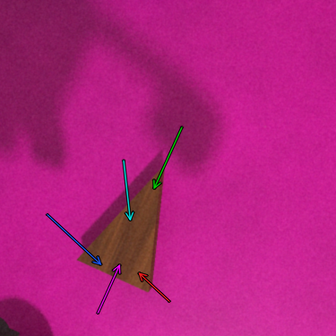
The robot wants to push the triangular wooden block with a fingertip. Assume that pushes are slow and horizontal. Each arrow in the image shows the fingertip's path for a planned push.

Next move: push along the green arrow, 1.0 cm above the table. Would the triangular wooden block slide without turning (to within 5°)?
Yes.
